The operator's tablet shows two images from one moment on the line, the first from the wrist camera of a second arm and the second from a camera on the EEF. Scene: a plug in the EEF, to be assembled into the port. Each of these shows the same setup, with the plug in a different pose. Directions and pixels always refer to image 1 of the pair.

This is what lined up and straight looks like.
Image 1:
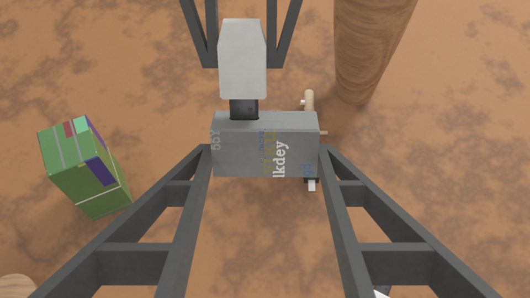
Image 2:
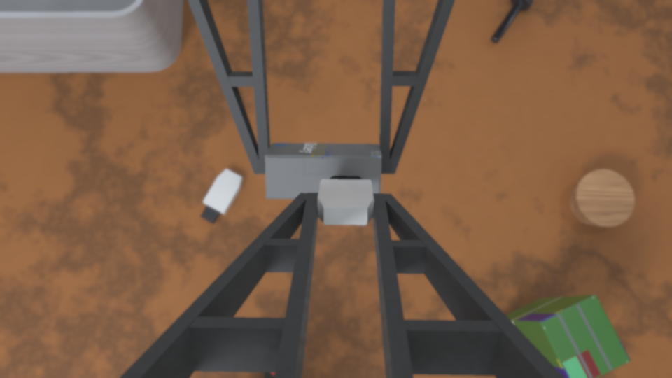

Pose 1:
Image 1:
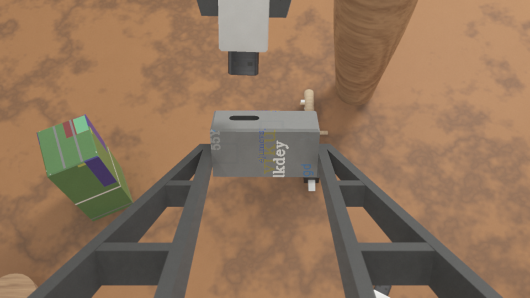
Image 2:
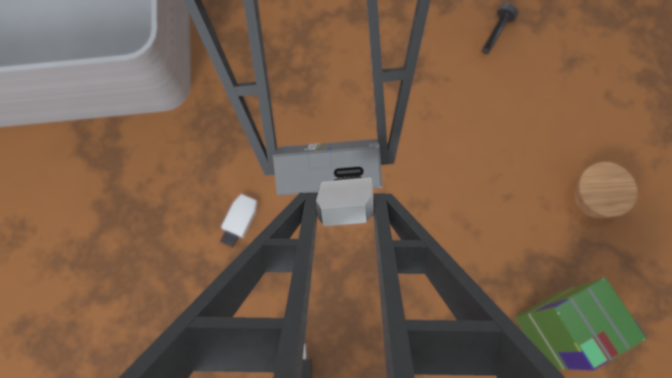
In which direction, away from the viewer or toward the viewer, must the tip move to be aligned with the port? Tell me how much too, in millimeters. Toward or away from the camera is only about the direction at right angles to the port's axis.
0.0 mm
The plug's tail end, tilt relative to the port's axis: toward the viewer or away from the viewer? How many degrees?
away, 3°
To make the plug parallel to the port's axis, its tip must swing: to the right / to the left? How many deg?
right, 2°
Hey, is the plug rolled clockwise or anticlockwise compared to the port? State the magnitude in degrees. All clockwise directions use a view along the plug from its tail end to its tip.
anticlockwise, 1°
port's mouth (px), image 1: [244, 118]
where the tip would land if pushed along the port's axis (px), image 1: [244, 118]
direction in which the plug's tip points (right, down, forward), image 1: [-0.03, 0.88, 0.48]

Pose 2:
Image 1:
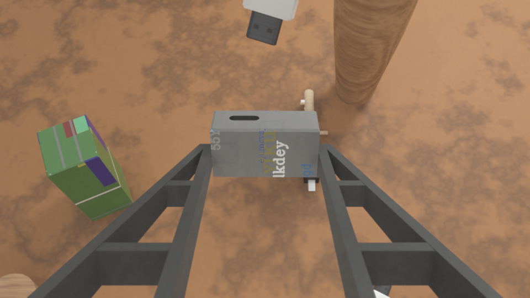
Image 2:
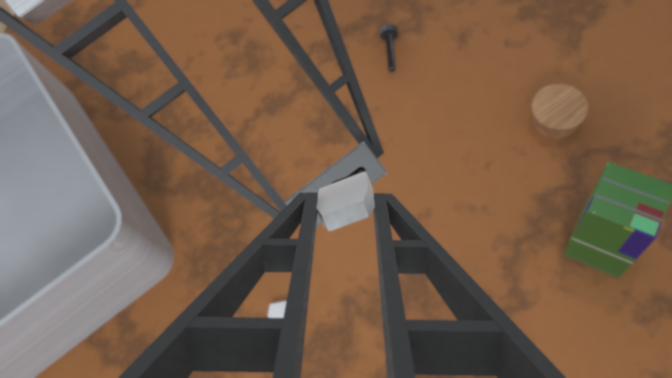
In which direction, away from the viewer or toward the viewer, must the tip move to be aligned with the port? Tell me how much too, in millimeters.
away, 1.7 mm
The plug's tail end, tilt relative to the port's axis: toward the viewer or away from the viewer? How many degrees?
away, 9°
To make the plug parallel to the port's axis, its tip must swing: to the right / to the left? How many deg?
right, 15°
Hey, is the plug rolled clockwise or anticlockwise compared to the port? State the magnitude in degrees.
clockwise, 15°
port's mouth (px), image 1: [244, 118]
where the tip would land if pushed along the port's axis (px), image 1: [261, 120]
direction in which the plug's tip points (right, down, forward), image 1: [-0.26, 0.89, 0.37]

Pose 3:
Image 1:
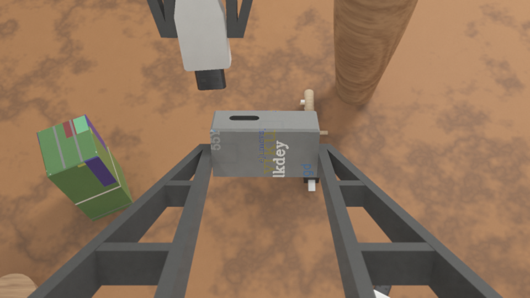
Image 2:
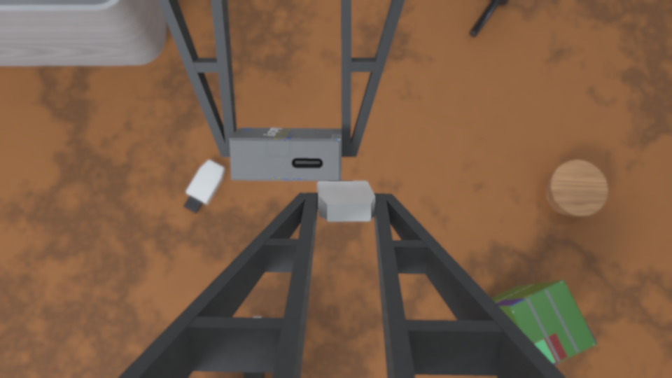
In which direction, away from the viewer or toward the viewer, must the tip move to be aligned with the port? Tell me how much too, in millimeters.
toward, 4.8 mm
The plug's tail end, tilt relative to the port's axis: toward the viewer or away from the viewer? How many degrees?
toward, 3°
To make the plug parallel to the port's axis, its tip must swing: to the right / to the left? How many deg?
left, 5°
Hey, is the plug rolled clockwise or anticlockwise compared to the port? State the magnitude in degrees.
0°
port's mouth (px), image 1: [244, 118]
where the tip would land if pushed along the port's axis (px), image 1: [213, 111]
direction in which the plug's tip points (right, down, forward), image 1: [0.08, 0.81, 0.58]

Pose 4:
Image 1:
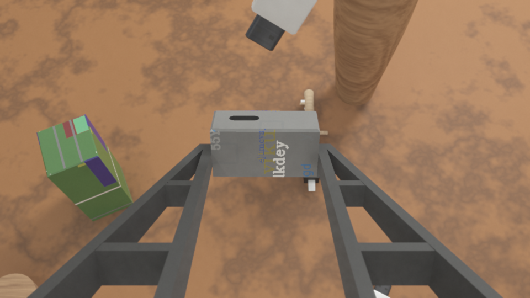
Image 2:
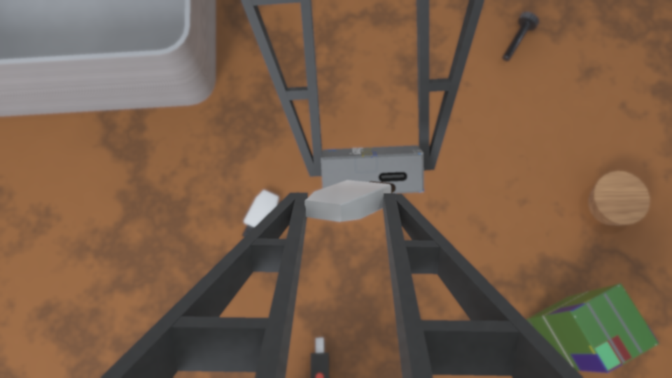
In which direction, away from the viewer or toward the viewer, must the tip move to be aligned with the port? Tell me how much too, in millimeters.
away, 2.6 mm
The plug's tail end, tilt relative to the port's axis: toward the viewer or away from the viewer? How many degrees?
toward, 3°
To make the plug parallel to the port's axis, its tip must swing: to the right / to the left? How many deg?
right, 31°
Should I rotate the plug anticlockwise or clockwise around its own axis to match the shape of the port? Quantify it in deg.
anticlockwise, 1°
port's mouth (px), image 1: [244, 118]
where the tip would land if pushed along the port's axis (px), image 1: [259, 122]
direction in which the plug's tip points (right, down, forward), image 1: [-0.51, 0.71, 0.48]

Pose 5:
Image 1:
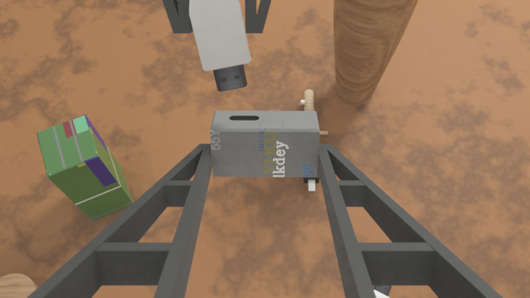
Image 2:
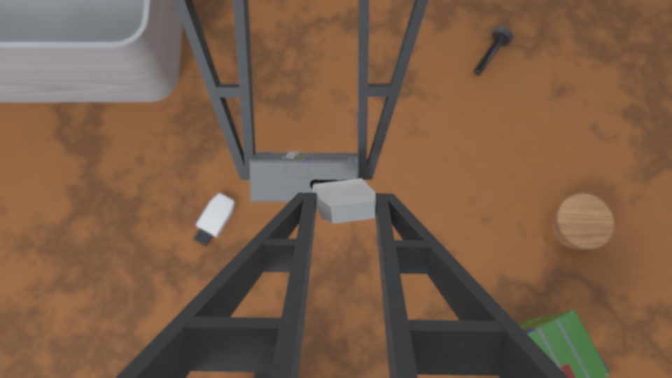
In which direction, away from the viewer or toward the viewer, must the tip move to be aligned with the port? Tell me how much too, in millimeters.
away, 1.7 mm
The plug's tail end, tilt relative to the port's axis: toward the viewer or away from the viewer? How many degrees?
away, 1°
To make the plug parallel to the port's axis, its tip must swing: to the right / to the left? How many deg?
left, 9°
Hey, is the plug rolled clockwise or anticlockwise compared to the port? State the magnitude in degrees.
anticlockwise, 6°
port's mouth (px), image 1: [244, 118]
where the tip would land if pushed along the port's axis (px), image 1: [234, 121]
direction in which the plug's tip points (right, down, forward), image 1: [0.17, 0.84, 0.52]
